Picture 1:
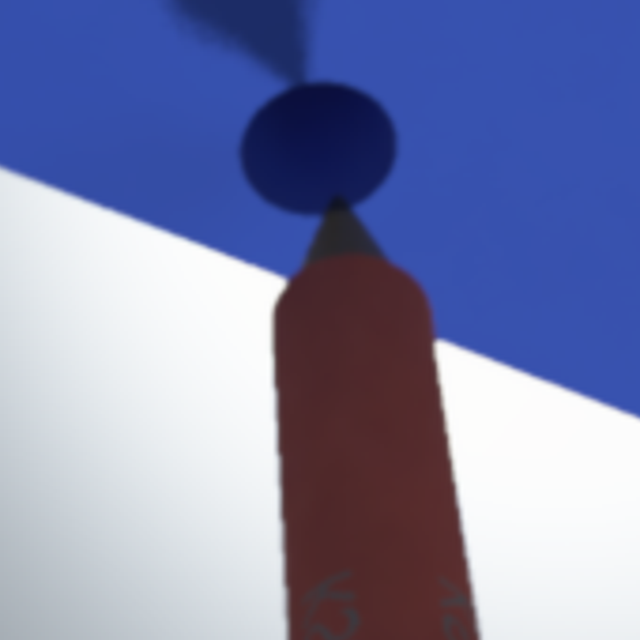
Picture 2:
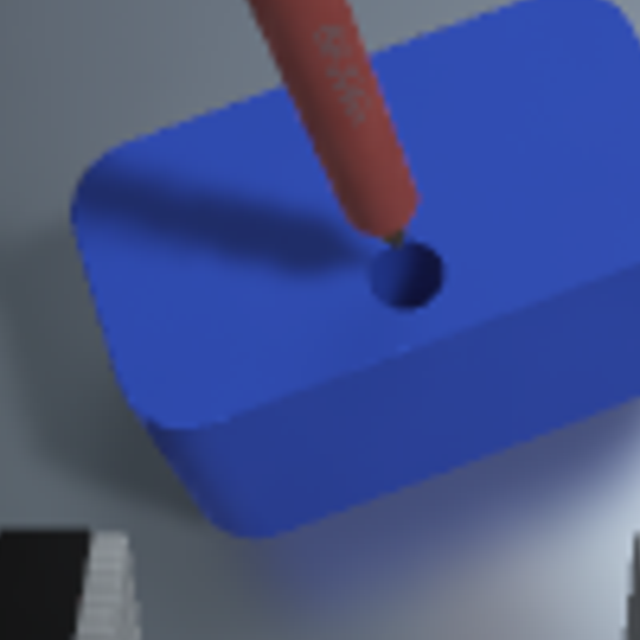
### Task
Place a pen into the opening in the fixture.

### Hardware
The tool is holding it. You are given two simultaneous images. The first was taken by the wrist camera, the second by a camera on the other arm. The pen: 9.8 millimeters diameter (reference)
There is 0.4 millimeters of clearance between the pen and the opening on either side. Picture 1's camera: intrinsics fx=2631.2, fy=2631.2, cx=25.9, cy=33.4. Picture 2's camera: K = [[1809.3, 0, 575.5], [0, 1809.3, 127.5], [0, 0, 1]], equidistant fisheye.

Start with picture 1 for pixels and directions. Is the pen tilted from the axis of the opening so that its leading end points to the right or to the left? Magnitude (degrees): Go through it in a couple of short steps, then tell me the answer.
Leading end at x=337, y=201
30 mm back along its center line: x=368, y=498
If it were straight, that would be at x=404, y=499
The difference has a component of 34.6 px to the left
At about 18.52 px/mm, that's 34.6 / 18.52 = 1.9 mm
Its rear end leans asin(1.9 / 30) = 4° that way, so its leading end points to the right
=> 4° right

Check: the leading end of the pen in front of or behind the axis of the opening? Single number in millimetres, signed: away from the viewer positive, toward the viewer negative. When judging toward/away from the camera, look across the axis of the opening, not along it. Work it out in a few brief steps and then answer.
Picture 1: leading end at x=337, y=201, opening at x=318, y=149
Picture 2: leading end at x=398, y=246, opening at x=406, y=275
Let g be the gap along the axis, d the offset away from picture 1's camera, and s the offset to the right in picture 1
s ≈ 0.5 mm
In picture 1 it looks 3.5 mm out along the axis: 0.53 g + 0.85 d = 3.5
In picture 2 it looks 4.0 mm out along the axis: 0.46 g - 0.63 d + 0.62 s = 4.0
Solving: g = 7.4 mm, d = -0.5 mm
=> -0.5

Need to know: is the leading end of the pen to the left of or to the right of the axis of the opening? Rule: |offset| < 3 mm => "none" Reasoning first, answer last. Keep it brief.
Leading end at x=337, y=201, opening at x=318, y=149
Gap along the axis ≈ 7.3 mm
Pushed straight in, it lands at x=324, y=141
Its miss has a component of 7.6 px to the right
Scale that way ≈ 15.06 px/mm
Offset = 7.6 / 15.06 = 0.5 mm
=> none

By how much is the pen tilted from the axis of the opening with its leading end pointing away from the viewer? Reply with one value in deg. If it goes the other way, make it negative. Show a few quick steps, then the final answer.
Leading end at x=337, y=201
30 mm back along its center line: x=368, y=498
If it were straight, that would be at x=404, y=499
The difference has a component of 7.5 px toward the viewer
At about 14.43 px/mm, that's 7.5 / 14.43 = 0.5 mm
Its rear end leans asin(0.5 / 30) = 1° that way, so its leading end points away from the viewer
=> +1
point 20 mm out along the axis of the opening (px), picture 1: x=356, y=323
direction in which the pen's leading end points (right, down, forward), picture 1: [0.05, -0.48, 0.87]
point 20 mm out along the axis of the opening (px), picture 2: x=387, y=205
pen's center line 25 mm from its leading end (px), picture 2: x=362, y=159
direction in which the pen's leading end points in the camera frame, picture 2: [0.09, 0.48, 0.88]
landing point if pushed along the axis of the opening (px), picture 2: x=405, y=270
